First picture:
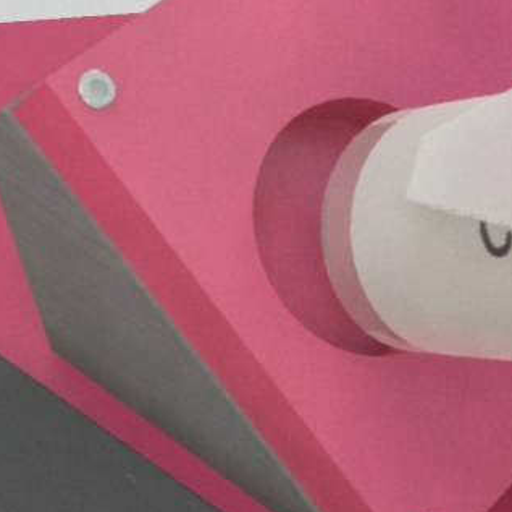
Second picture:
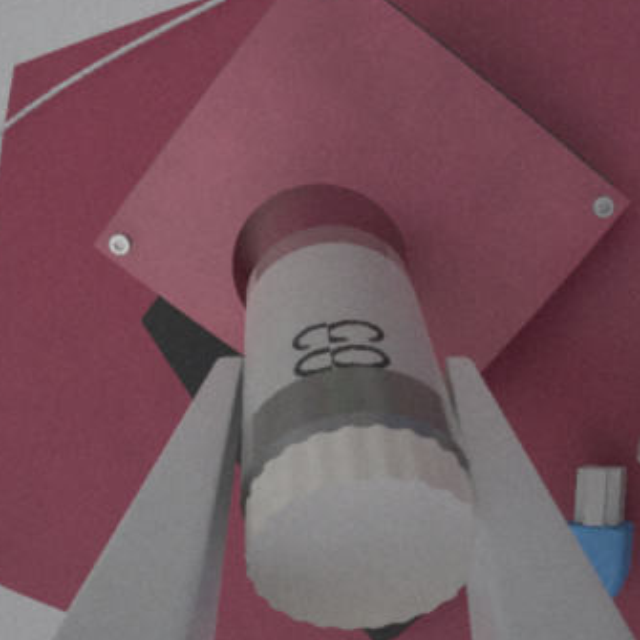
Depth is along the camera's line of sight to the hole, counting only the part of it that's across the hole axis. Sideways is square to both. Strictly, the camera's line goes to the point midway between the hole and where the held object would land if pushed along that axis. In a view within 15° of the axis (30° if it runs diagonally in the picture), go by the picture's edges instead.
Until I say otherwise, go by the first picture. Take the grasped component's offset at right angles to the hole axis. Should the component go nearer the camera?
Yes
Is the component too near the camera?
No
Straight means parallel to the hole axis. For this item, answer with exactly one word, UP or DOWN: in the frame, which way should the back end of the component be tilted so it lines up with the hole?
UP
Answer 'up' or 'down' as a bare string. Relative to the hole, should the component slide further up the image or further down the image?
up
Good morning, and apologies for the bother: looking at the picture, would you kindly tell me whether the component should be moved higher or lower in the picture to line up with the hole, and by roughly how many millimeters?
Higher, by 3 mm
